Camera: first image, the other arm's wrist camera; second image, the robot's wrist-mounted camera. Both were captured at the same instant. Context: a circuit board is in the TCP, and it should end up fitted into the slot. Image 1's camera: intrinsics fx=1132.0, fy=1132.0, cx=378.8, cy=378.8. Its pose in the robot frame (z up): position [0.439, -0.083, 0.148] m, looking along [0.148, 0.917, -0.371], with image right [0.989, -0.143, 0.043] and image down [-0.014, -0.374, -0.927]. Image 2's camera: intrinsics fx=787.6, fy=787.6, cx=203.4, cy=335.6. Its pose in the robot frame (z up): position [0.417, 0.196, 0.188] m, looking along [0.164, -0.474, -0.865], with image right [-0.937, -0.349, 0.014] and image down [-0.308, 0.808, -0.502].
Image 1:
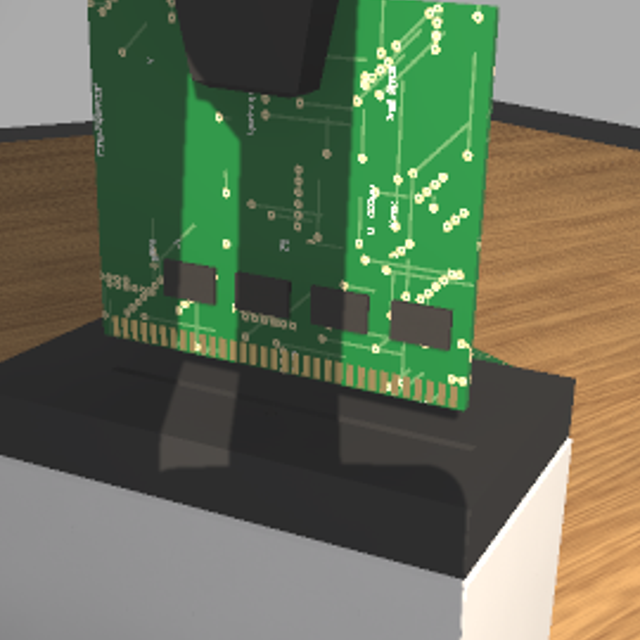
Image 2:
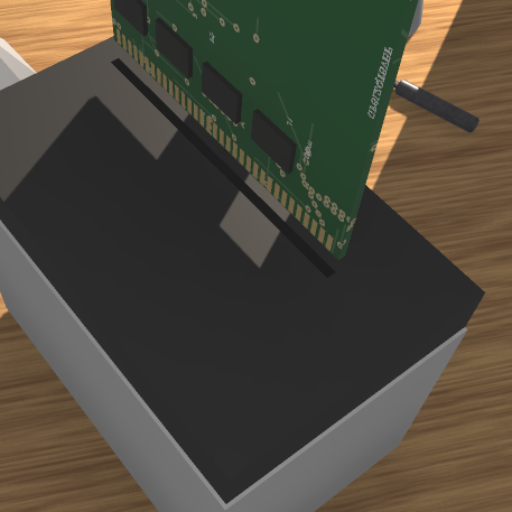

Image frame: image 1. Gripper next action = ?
Move the circuit board 1 mm right and 1 mm towards the camera. Then push it straight in.

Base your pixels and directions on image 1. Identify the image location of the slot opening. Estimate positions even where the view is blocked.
(281, 405)

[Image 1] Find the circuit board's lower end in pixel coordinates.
(274, 369)

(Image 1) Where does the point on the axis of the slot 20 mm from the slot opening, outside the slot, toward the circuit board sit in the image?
(283, 293)

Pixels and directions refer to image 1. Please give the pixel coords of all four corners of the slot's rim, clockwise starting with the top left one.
(113, 370), (120, 367), (471, 445), (466, 450)

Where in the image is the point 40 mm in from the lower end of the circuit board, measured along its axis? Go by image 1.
(276, 129)

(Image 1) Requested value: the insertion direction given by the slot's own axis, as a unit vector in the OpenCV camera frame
[-0.04, 0.93, 0.37]

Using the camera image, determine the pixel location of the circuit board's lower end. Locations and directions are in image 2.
(219, 138)

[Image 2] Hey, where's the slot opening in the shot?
(213, 158)

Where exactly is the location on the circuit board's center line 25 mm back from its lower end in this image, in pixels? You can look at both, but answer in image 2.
(224, 27)

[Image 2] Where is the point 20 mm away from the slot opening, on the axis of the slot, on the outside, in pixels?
(216, 78)

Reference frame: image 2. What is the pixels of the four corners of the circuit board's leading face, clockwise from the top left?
(117, 44), (124, 41), (339, 251), (332, 255)

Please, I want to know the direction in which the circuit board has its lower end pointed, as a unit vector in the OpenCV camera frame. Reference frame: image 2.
[-0.01, 0.50, 0.86]

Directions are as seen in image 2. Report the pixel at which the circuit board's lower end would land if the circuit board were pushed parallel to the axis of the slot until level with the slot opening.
(218, 162)

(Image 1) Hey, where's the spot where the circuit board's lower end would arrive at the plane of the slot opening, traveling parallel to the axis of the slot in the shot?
(274, 404)
